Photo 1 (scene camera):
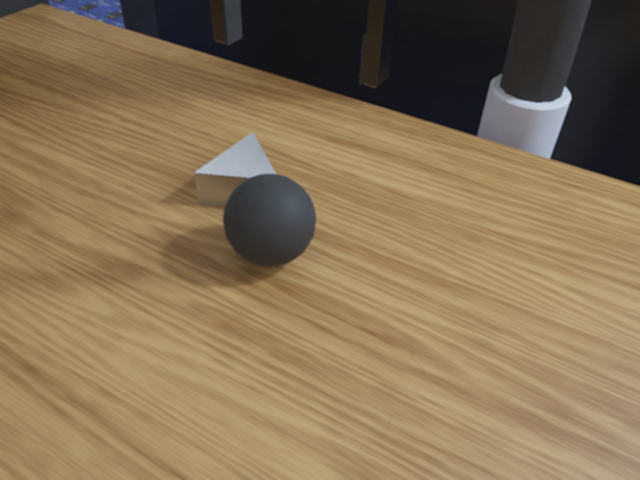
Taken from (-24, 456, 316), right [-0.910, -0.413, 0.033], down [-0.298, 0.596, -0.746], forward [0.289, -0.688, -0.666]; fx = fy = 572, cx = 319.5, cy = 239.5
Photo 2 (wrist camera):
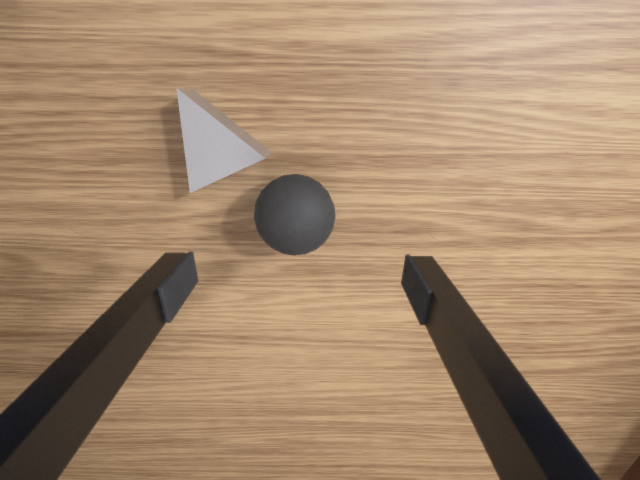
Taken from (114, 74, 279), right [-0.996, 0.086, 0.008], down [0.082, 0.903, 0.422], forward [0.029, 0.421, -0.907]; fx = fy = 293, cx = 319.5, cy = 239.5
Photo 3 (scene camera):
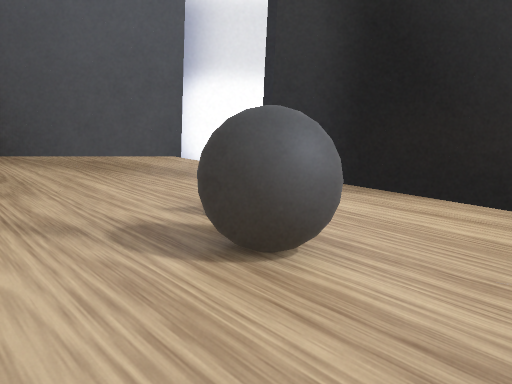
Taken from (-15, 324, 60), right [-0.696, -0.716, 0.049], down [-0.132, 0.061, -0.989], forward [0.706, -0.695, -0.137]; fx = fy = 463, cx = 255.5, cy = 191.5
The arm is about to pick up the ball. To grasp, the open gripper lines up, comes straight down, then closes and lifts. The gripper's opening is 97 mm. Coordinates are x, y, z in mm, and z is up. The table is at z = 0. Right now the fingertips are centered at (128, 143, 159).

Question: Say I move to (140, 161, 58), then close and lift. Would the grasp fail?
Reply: Yes

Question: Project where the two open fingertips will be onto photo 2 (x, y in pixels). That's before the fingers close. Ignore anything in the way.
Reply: (234, 223) and (354, 225)
